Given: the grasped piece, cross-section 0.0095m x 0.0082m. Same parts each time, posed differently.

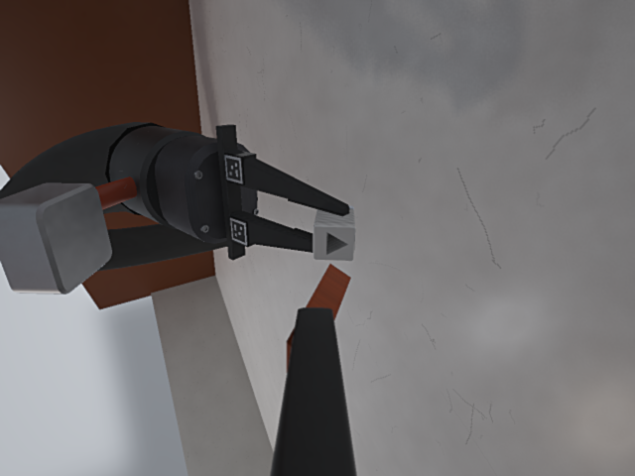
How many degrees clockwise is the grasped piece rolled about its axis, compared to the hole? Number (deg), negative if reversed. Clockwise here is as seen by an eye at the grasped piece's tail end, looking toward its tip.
0
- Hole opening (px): [333, 243]

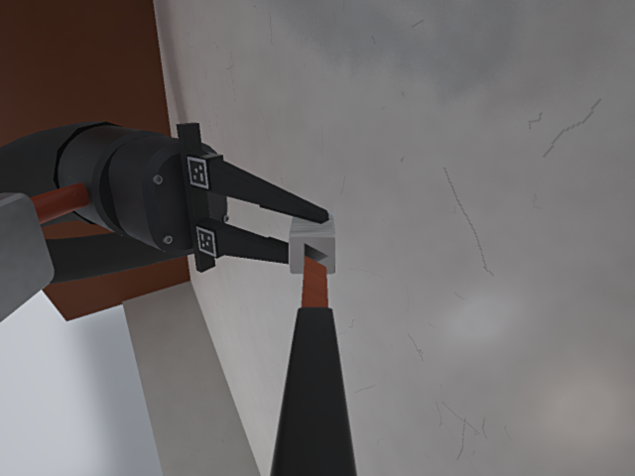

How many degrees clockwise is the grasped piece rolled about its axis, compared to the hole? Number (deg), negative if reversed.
0
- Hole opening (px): [312, 255]
